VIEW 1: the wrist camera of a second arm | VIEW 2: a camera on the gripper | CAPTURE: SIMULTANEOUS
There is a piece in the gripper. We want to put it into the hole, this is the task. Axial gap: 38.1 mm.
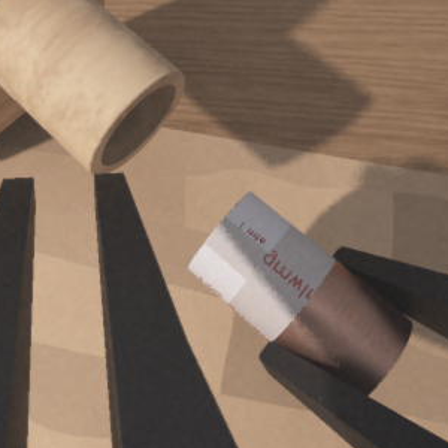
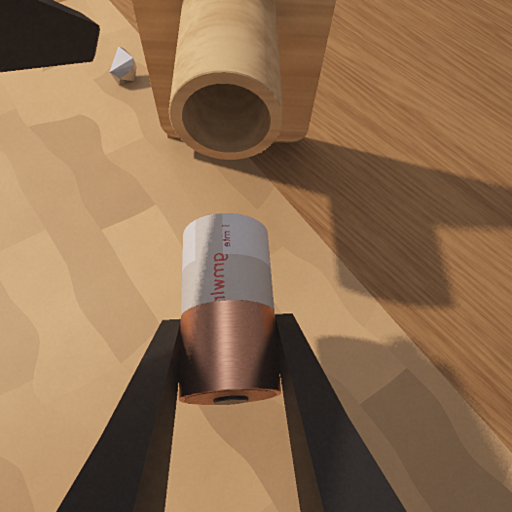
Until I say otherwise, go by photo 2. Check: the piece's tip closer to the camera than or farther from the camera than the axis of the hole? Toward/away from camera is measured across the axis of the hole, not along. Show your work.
Photo 2: tip at (226, 235), hole at (226, 121)
Photo 1: tip at (219, 229), hole at (139, 125)
Let g be the gap along the axis, d the offset away from photo 2's camera, and s the offset to the right in photo 2
s ≈ 1.0 mm
In photo 2 it looks 42.4 mm out along the axis: 0.68 g + 0.73 d = 42.4
In photo 1 it looks 42.6 mm out along the axis: 0.96 g + 0.27 d + 0.11 s = 42.6
Solving: g = 37.8 mm, d = 22.8 mm
Answer: farther

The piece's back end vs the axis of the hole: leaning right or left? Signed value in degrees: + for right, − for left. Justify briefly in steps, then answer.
Tip at (226, 235)
50 mm back along its center line: (229, 363)
If it were straight, that would be at (222, 364)
The difference has a component of 7.2 px right
At about 3.0 px/mm, that's 7.2 / 3.0 = 2.4 mm
Its back end leans asin(2.4 / 50) = 3° that way, so its tip points left
Answer: 3

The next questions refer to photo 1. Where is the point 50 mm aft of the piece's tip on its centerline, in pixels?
(347, 338)

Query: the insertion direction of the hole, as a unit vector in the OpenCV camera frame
[-0.71, -0.62, 0.33]

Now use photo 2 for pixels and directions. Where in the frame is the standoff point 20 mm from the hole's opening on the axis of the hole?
(225, 161)

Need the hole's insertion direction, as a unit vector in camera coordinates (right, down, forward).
[-0.03, -0.89, 0.45]

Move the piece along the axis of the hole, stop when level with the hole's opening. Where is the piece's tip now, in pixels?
(228, 161)

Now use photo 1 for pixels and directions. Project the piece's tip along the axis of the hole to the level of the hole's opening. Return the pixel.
(137, 154)

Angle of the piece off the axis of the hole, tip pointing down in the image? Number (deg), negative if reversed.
3

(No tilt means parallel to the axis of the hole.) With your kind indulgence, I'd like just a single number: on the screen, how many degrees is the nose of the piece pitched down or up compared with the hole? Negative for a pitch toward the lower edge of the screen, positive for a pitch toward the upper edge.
-3°
